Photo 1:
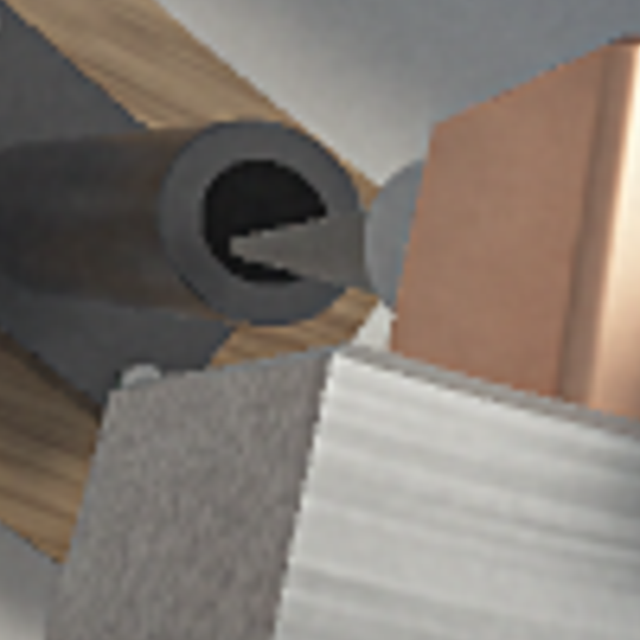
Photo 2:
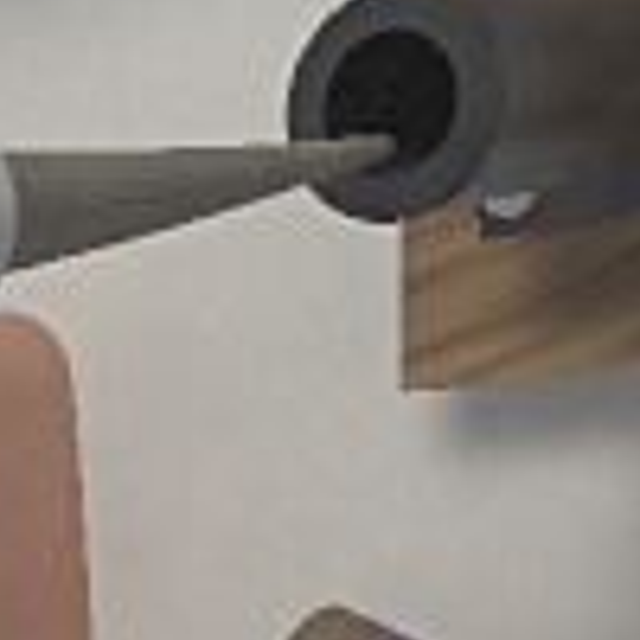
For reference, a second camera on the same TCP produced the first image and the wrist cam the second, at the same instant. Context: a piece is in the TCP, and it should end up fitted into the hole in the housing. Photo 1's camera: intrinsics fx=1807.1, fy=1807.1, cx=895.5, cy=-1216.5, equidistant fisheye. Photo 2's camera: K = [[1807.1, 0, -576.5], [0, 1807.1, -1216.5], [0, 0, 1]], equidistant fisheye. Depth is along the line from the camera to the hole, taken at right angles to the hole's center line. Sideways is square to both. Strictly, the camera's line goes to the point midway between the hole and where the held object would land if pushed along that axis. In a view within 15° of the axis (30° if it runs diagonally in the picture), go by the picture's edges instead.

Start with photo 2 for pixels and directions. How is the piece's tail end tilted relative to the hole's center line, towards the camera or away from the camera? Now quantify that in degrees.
2.7° away
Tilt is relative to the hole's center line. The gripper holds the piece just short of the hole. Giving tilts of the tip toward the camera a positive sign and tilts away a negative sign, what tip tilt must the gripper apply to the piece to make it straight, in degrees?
-2.7°
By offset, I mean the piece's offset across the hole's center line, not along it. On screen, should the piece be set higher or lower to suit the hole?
higher
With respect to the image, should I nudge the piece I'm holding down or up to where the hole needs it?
up
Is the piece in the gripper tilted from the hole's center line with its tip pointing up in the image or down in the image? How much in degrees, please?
2.8° up
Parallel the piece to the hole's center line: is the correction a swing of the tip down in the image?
Yes
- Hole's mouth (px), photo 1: (265, 222)
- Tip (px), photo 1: (239, 247)
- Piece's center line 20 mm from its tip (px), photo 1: (312, 249)
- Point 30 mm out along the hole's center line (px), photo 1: (407, 219)
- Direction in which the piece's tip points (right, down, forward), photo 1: [-0.58, 0.64, 0.51]
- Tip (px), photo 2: (383, 146)
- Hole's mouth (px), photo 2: (389, 103)
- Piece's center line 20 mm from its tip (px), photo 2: (237, 176)
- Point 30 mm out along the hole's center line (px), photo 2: (176, 120)
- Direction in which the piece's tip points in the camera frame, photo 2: [0.87, 0.38, 0.32]
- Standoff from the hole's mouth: 0.2 mm
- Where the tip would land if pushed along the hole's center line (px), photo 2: (384, 146)
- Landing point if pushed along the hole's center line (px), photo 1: (239, 247)
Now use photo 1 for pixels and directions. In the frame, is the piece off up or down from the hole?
down
